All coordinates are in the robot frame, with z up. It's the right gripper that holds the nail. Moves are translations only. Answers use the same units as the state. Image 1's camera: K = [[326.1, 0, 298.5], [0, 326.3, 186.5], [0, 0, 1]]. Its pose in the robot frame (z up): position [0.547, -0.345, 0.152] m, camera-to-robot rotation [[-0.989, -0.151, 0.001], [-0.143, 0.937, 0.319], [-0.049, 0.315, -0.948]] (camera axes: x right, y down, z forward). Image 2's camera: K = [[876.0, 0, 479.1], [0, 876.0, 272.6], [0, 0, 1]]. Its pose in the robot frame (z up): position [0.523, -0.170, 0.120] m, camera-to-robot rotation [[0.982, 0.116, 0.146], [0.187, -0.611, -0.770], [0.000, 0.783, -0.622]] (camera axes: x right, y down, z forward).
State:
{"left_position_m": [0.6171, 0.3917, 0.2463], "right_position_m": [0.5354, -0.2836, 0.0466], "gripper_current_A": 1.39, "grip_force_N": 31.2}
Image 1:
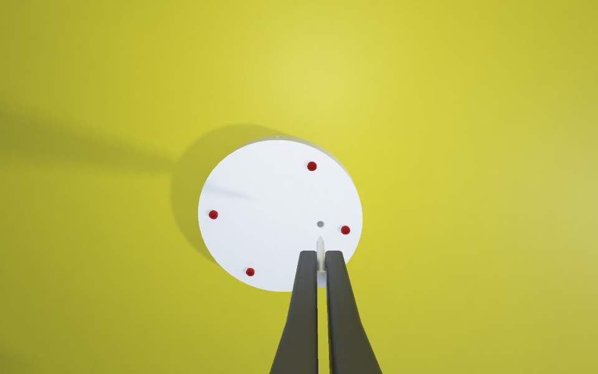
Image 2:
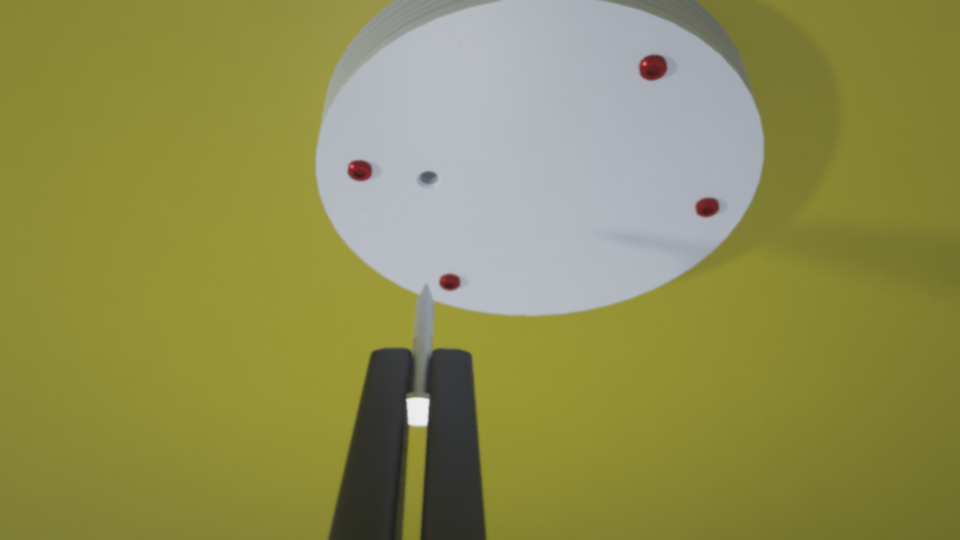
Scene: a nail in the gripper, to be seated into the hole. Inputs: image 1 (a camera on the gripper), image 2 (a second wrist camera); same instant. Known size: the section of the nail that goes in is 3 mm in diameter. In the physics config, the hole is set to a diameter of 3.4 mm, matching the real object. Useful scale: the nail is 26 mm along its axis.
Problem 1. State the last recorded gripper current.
1.39 A
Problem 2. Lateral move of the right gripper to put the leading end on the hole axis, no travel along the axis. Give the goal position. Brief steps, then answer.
Now at [0.5354, -0.2836, 0.0466]
Move by [-0.0009, 0.0042, 0.0000]
x: 0.5354 - 0.0009 = 0.5345
y: -0.2836 + 0.0042 = -0.2794
z: 0.0466 + 0.0000 = 0.0466
=> [0.5345, -0.2794, 0.0466]
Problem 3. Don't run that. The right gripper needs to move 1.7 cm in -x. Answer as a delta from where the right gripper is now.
[-0.0170, 0.0000, 0.0000]
